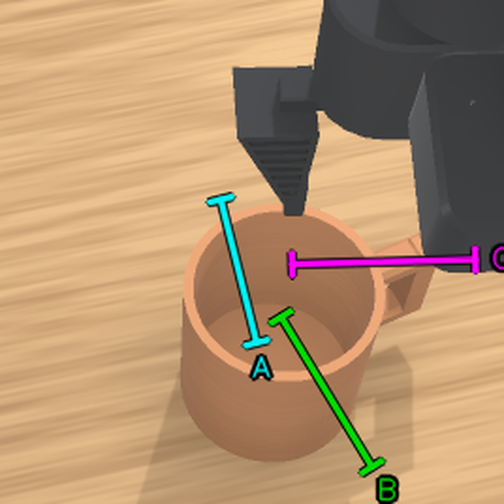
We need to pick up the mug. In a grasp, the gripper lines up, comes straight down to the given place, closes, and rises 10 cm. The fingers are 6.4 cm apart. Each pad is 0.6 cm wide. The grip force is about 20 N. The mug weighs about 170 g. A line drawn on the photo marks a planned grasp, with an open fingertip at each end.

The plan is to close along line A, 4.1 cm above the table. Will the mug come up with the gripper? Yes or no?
Yes
